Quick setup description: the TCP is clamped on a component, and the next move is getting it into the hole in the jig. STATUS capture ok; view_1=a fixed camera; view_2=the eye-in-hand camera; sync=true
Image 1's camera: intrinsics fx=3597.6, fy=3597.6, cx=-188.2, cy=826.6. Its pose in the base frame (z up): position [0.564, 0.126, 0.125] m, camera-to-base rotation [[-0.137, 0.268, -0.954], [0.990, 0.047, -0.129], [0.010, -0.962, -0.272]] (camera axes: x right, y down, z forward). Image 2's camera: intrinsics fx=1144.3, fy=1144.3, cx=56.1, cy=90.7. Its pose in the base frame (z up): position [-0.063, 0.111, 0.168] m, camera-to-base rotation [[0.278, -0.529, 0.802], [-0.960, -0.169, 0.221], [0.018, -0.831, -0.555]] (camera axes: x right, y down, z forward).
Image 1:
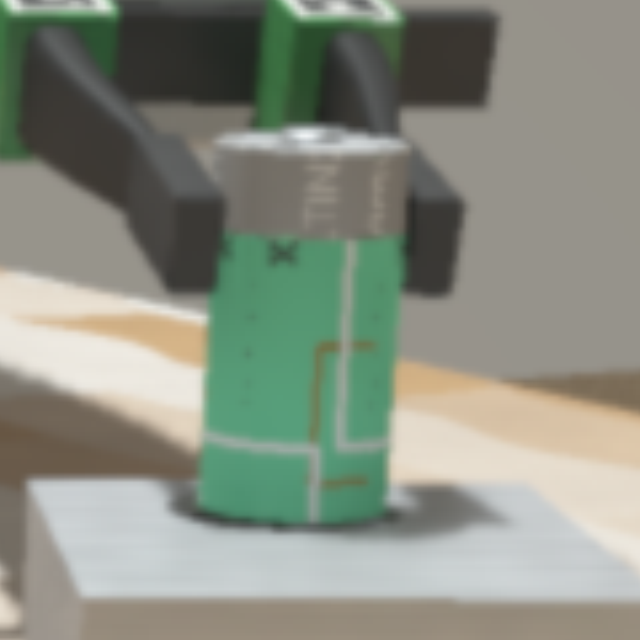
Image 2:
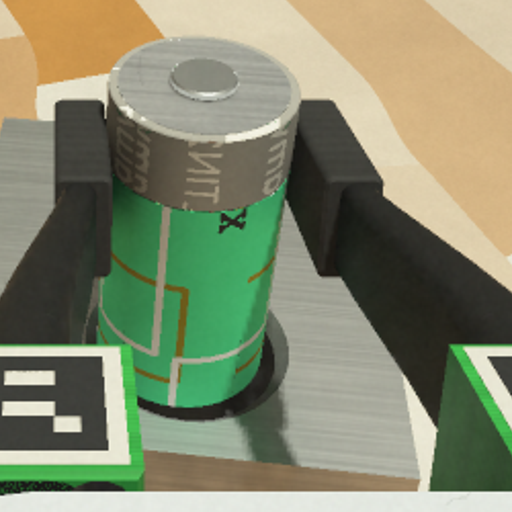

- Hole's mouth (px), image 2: (186, 341)
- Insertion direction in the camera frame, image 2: [-0.02, 0.83, 0.56]
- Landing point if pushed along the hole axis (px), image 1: (291, 508)
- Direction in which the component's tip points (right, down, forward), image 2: [-0.01, 0.83, 0.56]
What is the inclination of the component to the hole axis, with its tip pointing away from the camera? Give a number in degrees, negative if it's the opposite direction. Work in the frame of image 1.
-0.2
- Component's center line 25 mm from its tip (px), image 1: (302, 326)
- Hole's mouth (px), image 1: (284, 510)
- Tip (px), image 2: (178, 345)
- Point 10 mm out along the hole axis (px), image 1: (287, 438)
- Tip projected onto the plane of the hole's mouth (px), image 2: (178, 345)
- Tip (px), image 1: (292, 507)
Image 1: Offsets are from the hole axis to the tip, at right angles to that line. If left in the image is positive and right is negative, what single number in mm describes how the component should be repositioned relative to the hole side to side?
+1 mm
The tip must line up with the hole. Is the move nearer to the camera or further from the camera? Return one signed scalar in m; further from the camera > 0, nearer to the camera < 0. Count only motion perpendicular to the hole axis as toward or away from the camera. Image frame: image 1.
-0.001
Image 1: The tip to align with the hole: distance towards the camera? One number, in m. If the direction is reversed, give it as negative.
0.001
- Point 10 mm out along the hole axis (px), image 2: (191, 295)
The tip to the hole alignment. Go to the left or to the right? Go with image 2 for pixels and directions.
Right
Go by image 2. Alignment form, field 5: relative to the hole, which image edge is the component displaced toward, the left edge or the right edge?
Left edge
